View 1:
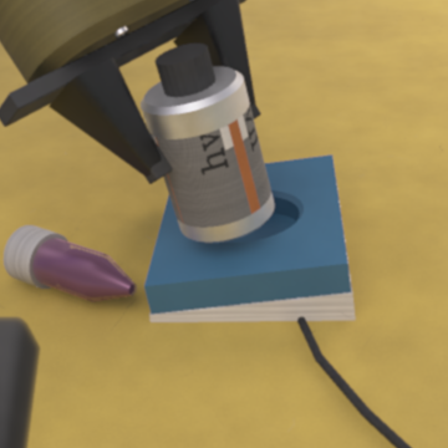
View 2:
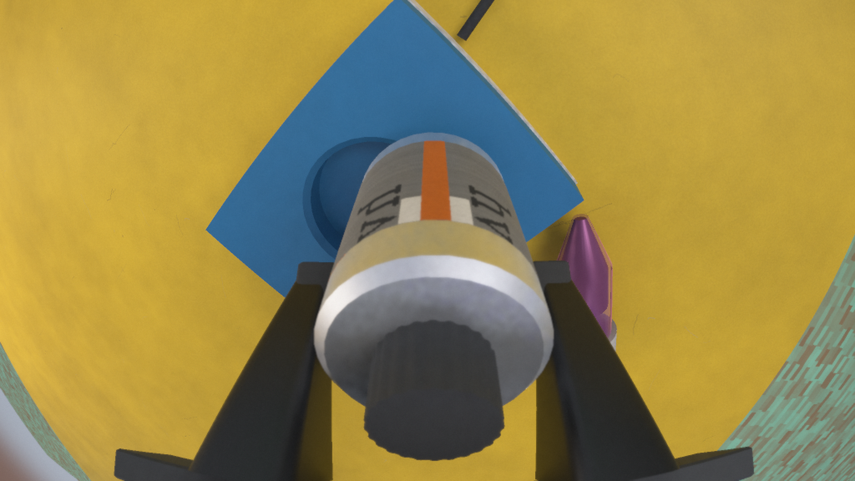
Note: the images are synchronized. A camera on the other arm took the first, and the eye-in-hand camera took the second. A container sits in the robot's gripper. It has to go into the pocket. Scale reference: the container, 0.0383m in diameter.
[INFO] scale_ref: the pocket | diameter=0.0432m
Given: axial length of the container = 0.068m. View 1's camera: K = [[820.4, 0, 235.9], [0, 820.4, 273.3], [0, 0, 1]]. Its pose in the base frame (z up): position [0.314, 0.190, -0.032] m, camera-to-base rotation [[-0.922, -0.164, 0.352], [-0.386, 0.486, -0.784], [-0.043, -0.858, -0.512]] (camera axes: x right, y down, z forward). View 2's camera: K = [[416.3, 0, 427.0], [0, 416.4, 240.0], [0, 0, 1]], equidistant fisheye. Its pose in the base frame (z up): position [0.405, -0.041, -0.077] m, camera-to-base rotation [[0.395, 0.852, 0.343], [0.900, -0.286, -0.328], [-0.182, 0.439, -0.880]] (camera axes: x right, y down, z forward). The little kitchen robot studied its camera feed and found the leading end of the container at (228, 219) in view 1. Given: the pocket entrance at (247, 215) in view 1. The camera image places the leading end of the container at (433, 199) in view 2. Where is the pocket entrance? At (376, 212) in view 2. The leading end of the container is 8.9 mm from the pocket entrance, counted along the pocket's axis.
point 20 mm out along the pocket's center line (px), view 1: (240, 171)
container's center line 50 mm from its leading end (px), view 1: (194, 102)
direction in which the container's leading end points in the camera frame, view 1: [0.24, 0.81, 0.54]
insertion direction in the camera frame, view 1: [0.16, 0.85, 0.50]
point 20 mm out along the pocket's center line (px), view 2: (360, 247)
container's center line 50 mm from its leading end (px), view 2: (433, 335)
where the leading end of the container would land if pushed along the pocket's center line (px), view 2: (435, 185)
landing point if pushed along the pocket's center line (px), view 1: (231, 238)

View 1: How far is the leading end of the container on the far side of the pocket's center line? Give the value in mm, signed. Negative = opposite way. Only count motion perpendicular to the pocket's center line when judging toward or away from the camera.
-19

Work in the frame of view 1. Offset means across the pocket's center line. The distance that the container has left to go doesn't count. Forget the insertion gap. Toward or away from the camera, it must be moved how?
Away from the camera

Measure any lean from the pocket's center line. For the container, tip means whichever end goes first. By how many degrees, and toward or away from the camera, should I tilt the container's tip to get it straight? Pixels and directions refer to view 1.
2 degrees, toward the camera.

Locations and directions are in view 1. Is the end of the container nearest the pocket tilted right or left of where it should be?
right

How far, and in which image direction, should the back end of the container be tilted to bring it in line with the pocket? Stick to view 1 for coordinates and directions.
5° to the right
